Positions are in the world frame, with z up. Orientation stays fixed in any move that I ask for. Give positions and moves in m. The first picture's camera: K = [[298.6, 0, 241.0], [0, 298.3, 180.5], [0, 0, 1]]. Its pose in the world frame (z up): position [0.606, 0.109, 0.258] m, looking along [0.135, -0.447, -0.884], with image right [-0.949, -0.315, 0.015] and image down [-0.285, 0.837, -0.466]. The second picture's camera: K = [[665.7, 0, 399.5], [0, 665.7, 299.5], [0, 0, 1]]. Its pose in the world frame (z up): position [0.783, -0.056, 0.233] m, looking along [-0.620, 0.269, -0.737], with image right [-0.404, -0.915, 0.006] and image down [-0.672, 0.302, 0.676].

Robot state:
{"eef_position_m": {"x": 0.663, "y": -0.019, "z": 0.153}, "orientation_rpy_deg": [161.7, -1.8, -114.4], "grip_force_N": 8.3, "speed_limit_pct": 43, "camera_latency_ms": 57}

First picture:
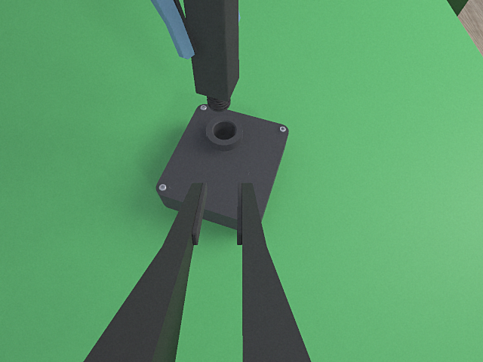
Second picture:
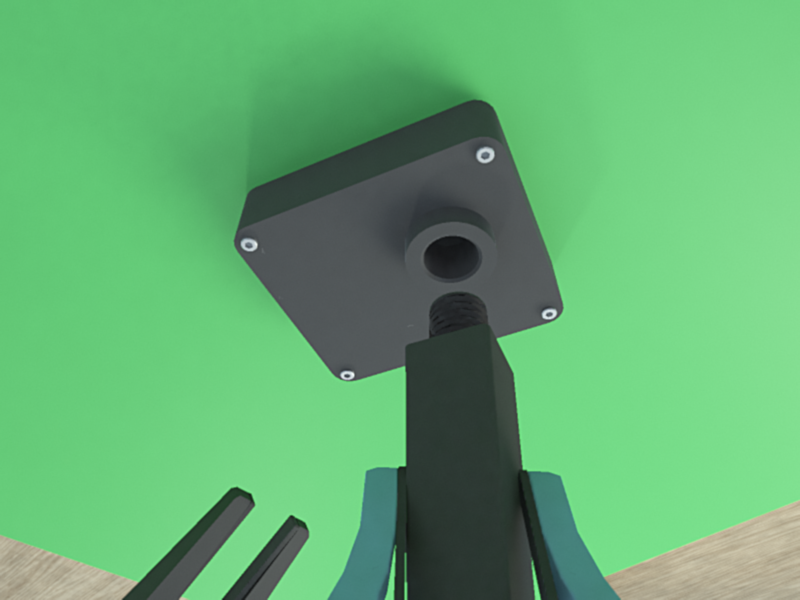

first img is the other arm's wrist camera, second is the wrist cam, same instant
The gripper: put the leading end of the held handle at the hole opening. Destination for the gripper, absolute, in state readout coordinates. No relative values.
{"x": 0.660, "y": -0.018, "z": 0.127}
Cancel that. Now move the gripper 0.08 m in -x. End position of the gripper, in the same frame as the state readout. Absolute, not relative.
{"x": 0.583, "y": -0.019, "z": 0.153}
